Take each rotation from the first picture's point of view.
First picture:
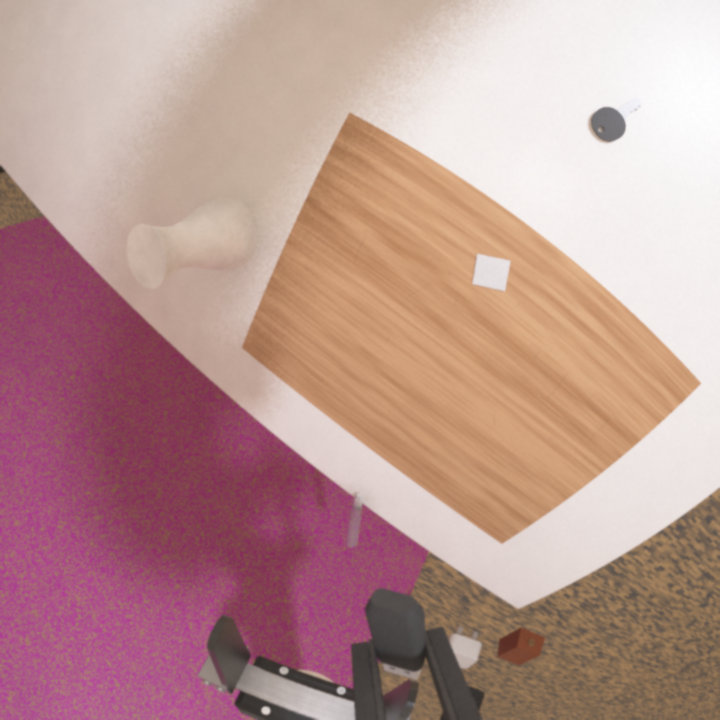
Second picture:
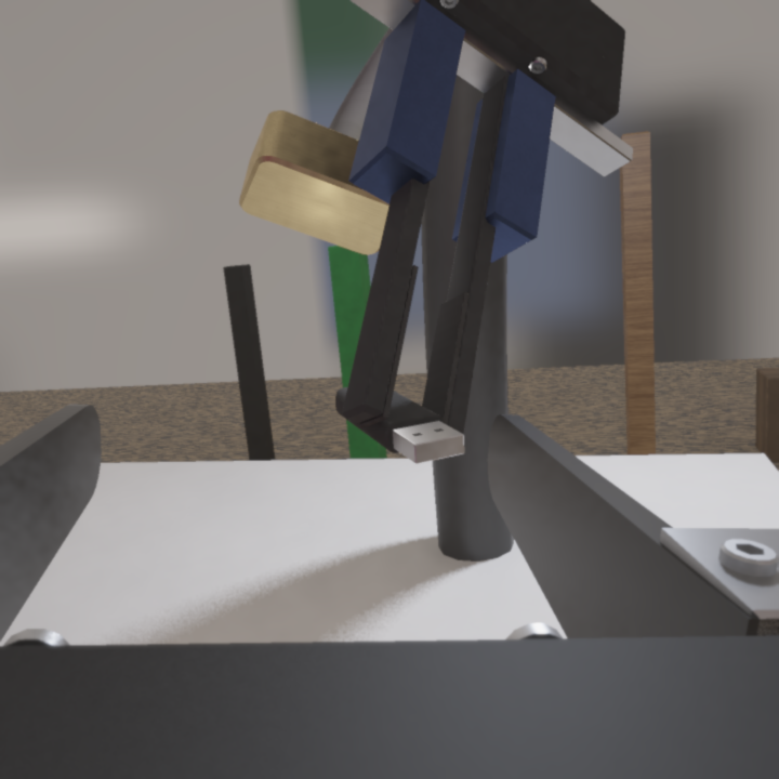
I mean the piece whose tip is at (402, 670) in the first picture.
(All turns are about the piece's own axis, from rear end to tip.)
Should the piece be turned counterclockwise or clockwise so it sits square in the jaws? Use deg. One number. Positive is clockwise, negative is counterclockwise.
-31
